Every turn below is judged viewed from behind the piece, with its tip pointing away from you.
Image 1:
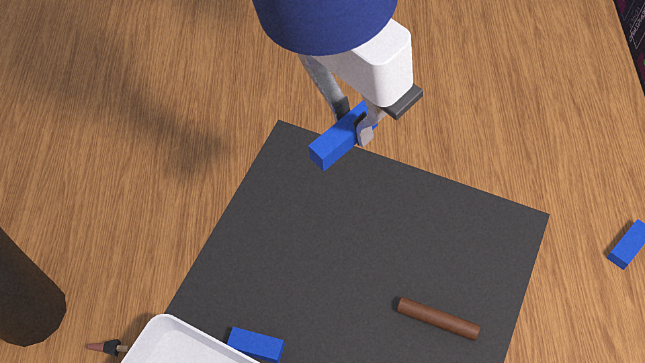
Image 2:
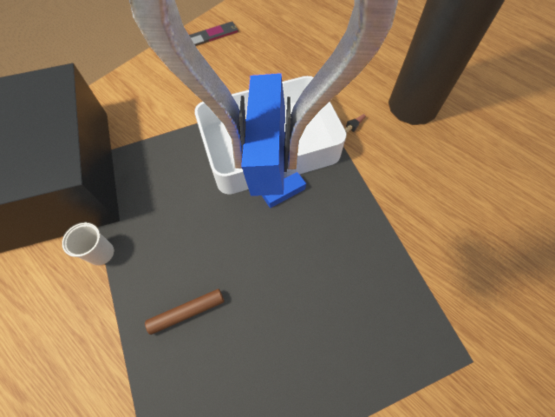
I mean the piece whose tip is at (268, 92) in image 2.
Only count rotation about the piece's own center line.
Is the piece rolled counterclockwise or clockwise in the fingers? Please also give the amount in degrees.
8 deg counterclockwise
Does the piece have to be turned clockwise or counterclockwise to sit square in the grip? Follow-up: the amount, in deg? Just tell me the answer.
8 deg clockwise
